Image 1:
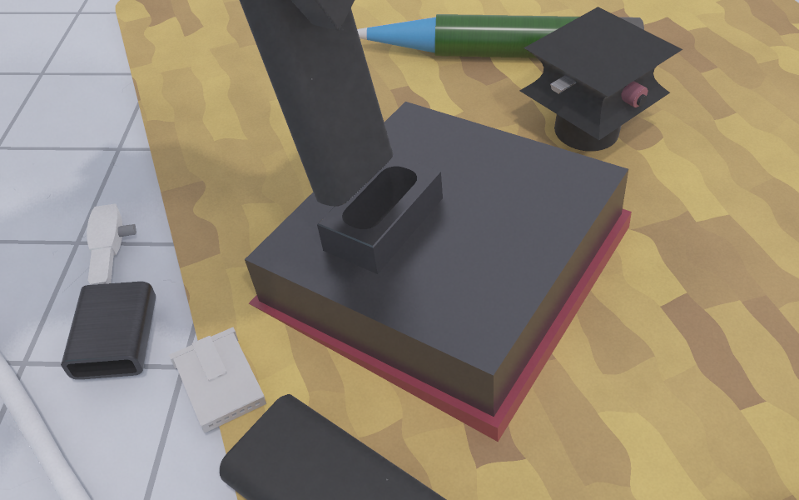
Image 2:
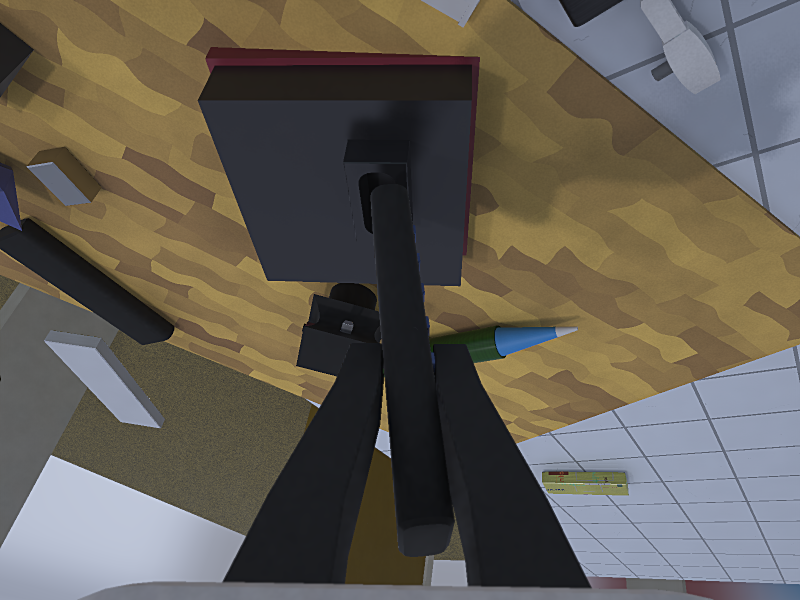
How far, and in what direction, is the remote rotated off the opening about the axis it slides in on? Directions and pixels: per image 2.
2 degrees clockwise
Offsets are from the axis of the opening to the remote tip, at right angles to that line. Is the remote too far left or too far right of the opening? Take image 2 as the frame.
right
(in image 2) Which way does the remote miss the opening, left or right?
right
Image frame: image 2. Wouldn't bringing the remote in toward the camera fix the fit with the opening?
No
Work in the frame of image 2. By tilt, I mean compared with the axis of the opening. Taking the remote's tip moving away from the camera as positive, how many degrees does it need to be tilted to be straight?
-2°
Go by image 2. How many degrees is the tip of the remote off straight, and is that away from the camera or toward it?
2°, away from the camera
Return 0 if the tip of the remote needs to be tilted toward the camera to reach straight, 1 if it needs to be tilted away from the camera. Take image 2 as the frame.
0
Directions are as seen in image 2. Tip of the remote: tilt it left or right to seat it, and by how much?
Right by 9°
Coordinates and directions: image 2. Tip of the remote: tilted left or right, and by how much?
Left by 9°
